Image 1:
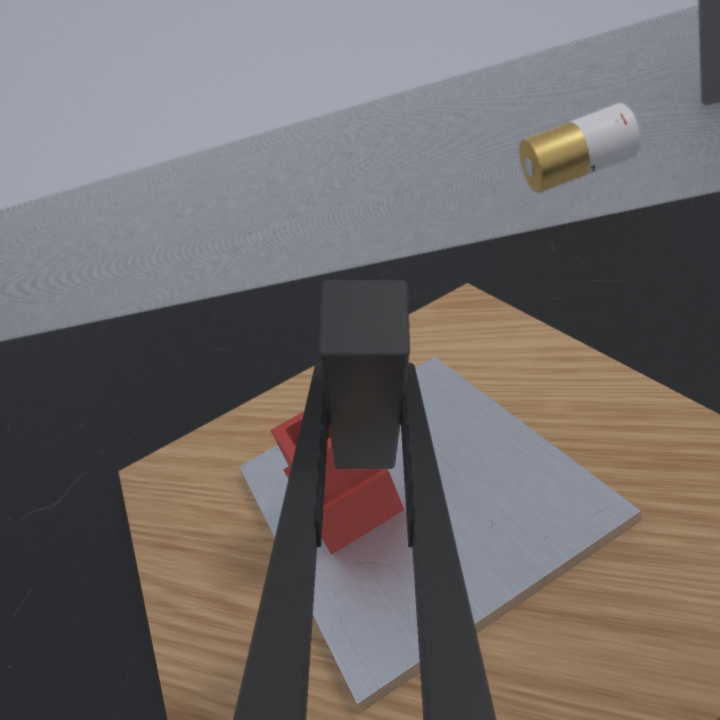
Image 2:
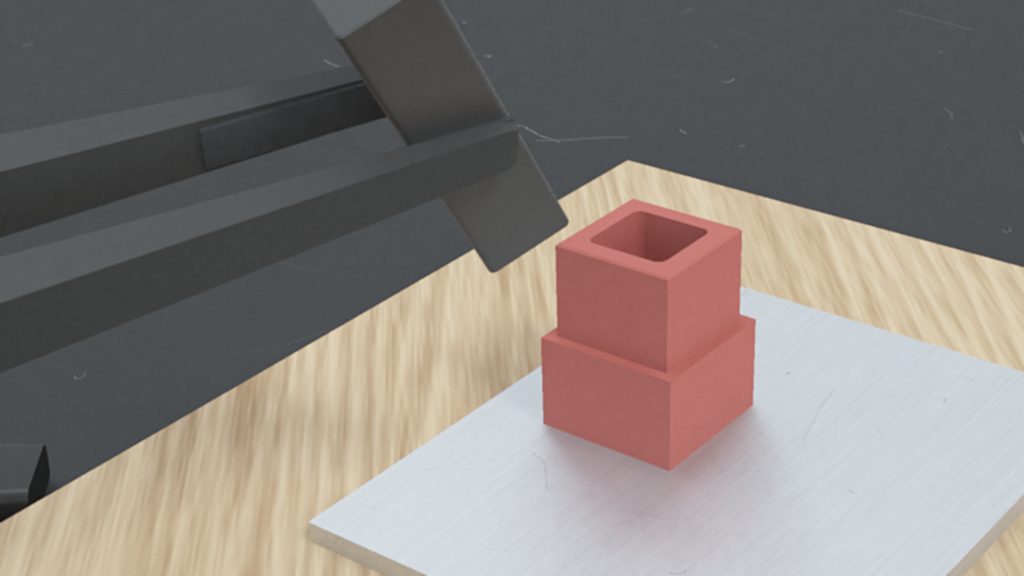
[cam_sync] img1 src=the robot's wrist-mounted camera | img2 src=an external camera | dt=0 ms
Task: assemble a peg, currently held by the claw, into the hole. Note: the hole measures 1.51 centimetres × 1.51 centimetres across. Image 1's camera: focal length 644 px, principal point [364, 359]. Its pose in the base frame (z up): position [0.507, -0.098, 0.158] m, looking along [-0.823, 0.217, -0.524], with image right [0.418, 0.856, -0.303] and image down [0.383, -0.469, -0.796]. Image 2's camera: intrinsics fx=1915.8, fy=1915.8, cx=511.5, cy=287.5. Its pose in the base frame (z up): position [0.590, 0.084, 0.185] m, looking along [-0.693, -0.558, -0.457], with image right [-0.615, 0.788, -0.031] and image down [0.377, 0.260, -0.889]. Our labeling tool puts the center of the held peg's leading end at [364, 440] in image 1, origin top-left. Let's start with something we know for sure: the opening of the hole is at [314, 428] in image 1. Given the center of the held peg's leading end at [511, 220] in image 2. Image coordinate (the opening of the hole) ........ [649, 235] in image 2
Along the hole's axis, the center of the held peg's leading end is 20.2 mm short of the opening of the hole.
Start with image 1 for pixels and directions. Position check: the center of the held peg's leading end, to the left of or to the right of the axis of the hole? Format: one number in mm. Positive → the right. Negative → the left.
10.6
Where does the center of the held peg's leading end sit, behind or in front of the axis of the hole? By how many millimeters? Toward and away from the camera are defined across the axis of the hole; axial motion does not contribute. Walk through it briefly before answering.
Image 1: lower end at [364, 440], hole at [314, 428]
Image 2: lower end at [511, 220], hole at [649, 235]
Let g be the gap along the axis, d the offset away from image 1's camera, and s the offset to the right in image 1
s ≈ 10.6 mm
In image 1 it looks -7.3 mm out along the axis: 0.81 g + 0.58 d - 0.02 s = -7.3
In image 2 it looks -20.0 mm across the axis (right is positive): 0.68 d + 0.73 s = -20.0
Solving: g = 20.5 mm, d = -40.8 mm
So: 40.8 mm in front
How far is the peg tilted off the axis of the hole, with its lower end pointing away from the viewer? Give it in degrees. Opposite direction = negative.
33
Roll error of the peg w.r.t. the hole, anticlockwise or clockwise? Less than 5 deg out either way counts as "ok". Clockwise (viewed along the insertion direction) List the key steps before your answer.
Across its lower end, its midline runs from [334, 440] to [394, 440]
Matched to the hole, that would run from [338, 455] to [390, 426]
So it's rolled about 31° clockwise
So: clockwise
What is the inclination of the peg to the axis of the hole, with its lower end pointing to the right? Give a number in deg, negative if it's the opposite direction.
-6
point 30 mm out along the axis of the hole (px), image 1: [276, 347]
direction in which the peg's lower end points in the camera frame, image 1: [0.00, 0.47, 0.88]
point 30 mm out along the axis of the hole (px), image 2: [649, 66]
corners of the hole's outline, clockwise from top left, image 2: [585, 241], [637, 209], [712, 230], [661, 264]
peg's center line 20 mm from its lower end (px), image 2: [462, 140]
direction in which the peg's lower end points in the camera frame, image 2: [0.34, 0.53, 0.78]
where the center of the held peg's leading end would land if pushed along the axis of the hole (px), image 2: [515, 341]
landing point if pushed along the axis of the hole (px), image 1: [389, 500]
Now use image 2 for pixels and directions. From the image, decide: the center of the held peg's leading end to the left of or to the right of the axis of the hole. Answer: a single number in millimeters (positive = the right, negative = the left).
-21.4
